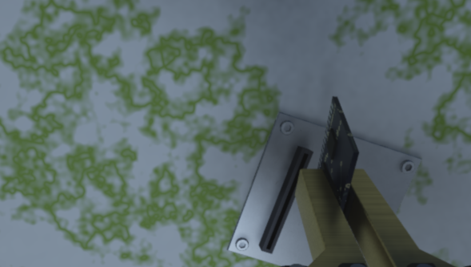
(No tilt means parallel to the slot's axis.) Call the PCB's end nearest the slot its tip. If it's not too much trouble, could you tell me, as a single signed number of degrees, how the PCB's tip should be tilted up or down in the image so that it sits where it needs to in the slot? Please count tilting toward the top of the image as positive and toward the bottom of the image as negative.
-21.3°
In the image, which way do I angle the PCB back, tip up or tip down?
Tip down
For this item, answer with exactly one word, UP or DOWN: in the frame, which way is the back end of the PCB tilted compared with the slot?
DOWN
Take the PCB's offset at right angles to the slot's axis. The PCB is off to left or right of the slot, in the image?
Right
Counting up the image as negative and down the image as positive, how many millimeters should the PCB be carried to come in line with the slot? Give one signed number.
+27.0 mm
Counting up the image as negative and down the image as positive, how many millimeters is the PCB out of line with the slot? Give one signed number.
-27.0 mm
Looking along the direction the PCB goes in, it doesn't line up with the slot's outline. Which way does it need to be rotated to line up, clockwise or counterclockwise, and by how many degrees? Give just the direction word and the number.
clockwise 17.6
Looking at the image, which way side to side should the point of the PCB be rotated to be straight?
Left
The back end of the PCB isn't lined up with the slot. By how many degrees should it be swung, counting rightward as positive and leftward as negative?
+7.3°
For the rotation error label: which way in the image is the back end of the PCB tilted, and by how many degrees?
Left, 7.3°
